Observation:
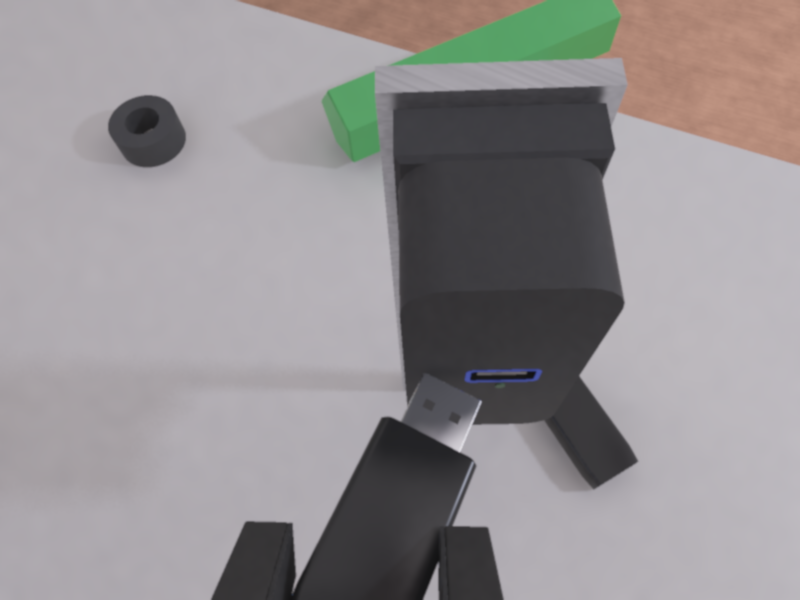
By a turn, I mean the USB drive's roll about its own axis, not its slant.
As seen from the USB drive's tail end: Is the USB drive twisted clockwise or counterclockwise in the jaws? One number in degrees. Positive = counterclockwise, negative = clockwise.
-12.0
